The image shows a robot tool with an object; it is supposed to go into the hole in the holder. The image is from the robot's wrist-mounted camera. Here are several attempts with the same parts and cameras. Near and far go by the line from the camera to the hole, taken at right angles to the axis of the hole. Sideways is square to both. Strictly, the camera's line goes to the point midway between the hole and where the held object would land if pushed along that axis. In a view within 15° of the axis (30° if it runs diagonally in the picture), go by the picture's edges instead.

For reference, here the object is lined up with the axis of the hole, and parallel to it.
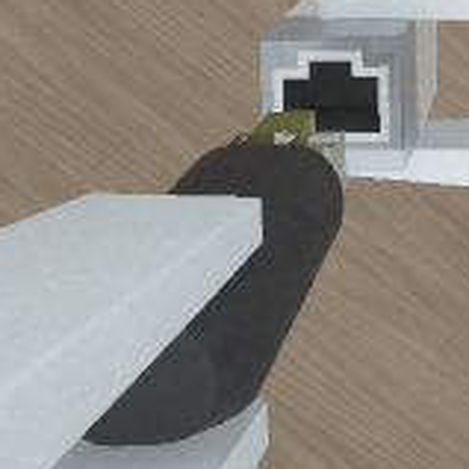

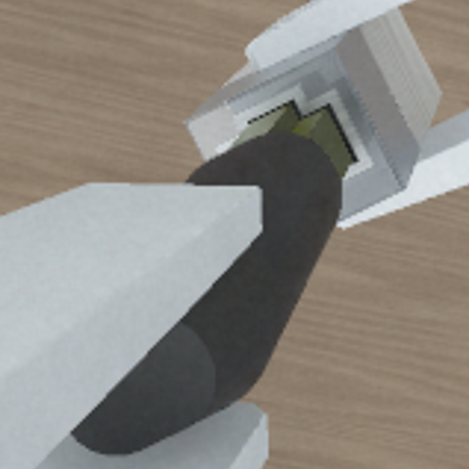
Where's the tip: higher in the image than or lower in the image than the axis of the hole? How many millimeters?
higher, 0.1 mm
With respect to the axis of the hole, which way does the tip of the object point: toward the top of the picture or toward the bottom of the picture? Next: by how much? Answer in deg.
0°
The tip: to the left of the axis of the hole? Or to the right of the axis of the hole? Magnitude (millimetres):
left, 0.1 mm

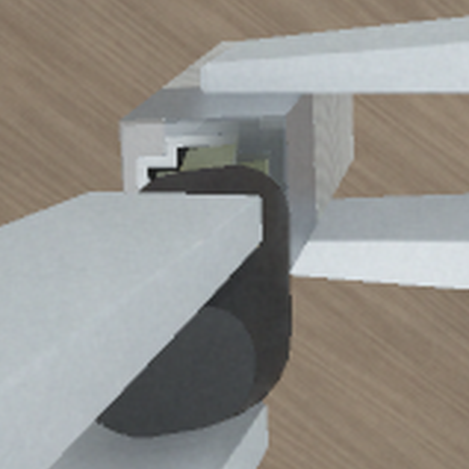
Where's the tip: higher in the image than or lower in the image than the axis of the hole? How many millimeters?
higher, 1.2 mm
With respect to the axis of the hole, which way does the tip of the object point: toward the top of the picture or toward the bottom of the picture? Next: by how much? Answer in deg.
down, 5°
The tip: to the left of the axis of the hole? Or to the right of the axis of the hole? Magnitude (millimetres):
right, 2.1 mm

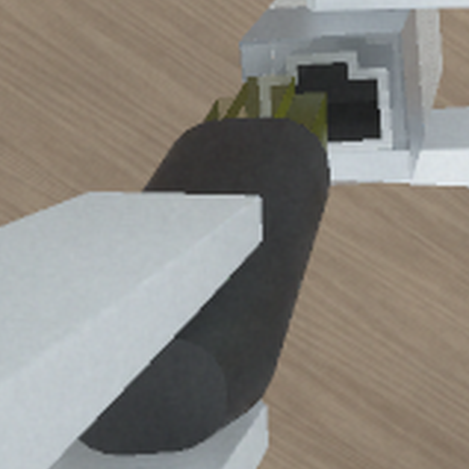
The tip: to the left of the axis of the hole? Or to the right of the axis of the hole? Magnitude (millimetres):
left, 4.6 mm

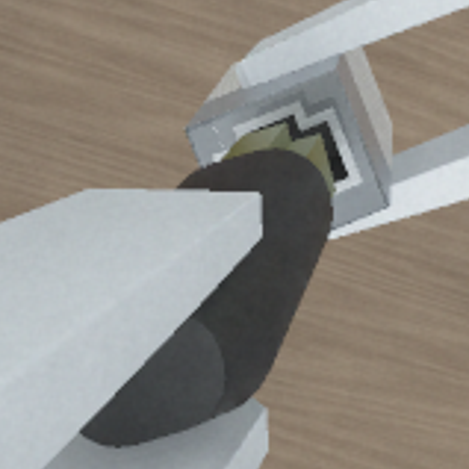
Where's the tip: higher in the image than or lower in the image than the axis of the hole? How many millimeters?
higher, 1.5 mm
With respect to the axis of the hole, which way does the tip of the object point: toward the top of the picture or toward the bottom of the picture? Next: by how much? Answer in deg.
0°
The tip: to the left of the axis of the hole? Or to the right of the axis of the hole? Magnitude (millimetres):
left, 0.4 mm

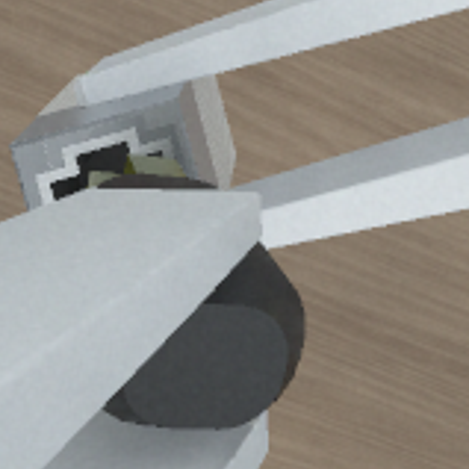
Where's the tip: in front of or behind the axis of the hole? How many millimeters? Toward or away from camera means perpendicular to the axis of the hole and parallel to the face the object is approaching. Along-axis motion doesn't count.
in front, 2.5 mm
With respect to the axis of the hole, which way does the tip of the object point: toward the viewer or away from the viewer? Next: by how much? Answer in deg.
away, 7°
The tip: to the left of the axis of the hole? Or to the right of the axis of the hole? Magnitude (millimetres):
right, 3.0 mm

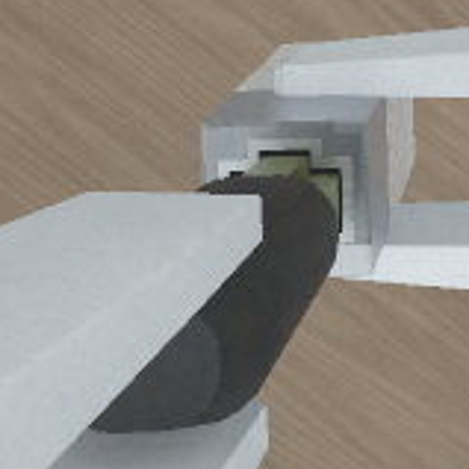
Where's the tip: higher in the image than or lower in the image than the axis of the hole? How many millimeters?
lower, 0.3 mm
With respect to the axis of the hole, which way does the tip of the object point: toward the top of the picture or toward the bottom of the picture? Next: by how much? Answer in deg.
down, 6°
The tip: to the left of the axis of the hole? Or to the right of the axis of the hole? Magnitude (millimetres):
right, 0.1 mm

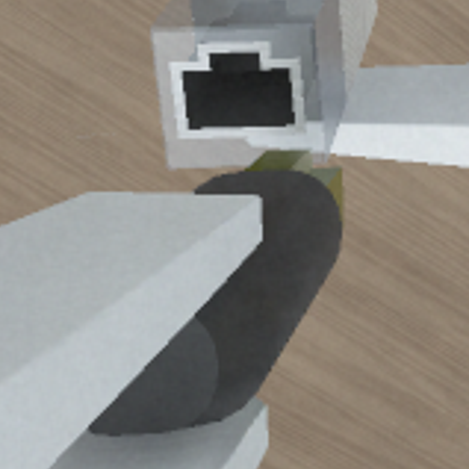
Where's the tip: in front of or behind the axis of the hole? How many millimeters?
behind, 4.4 mm
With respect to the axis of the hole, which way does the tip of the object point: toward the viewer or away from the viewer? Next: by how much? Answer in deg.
away, 17°
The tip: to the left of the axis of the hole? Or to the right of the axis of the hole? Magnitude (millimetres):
right, 9.9 mm
